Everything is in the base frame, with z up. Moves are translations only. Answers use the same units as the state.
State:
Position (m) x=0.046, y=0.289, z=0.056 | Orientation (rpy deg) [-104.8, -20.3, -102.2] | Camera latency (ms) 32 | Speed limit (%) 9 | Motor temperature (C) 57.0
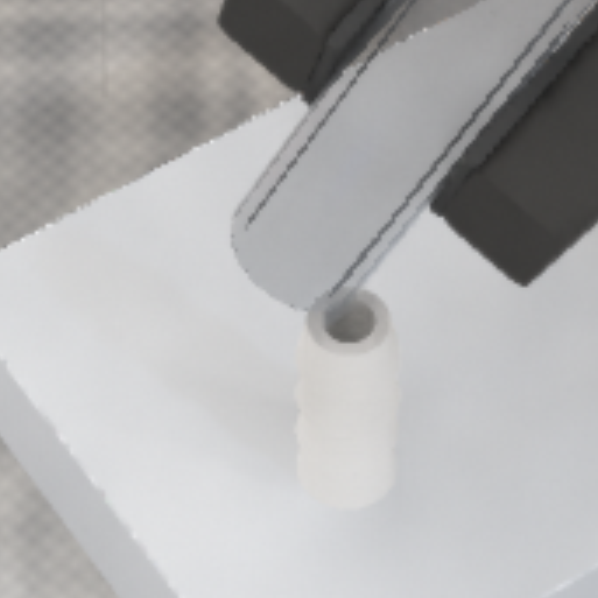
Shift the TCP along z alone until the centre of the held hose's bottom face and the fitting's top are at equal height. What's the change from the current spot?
x=0.000, y=0.000, z=-0.005
